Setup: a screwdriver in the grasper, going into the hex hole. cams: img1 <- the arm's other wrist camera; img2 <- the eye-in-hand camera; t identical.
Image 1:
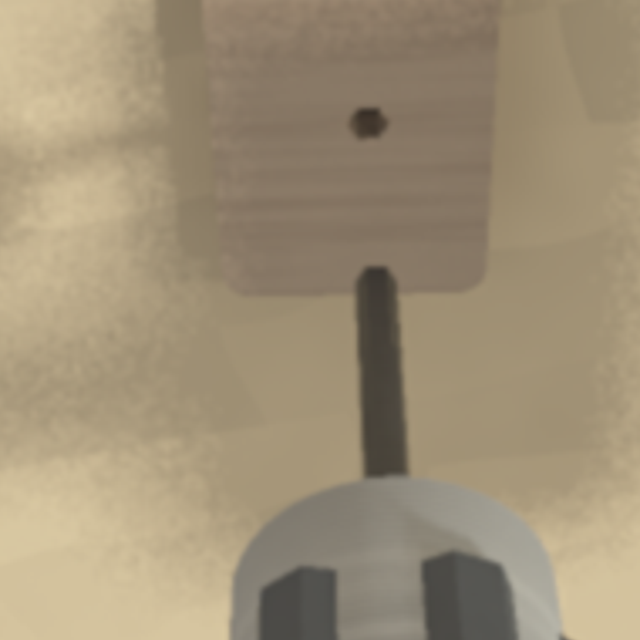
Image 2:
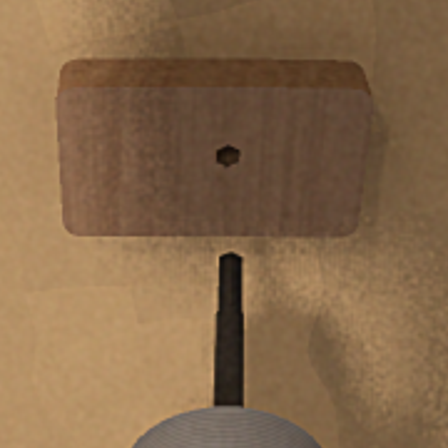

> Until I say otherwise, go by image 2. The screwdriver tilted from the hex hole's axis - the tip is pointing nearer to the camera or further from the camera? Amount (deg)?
Further, 1 deg

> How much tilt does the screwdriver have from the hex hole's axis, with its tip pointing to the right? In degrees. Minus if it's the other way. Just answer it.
3
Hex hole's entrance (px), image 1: (368, 124)
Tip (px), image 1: (375, 280)
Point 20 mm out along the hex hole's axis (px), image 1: (374, 269)
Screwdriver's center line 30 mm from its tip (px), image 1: (390, 551)
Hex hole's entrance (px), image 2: (227, 156)
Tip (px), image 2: (230, 261)
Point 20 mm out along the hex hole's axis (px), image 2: (236, 249)
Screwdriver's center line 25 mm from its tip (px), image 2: (228, 412)
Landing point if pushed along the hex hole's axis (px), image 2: (222, 156)
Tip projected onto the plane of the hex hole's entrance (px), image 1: (368, 117)

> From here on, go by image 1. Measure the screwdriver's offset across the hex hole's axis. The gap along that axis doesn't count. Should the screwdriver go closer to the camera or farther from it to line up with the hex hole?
Farther

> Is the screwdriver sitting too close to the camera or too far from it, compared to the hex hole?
Too close

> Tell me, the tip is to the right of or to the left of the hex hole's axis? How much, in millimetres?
0 mm
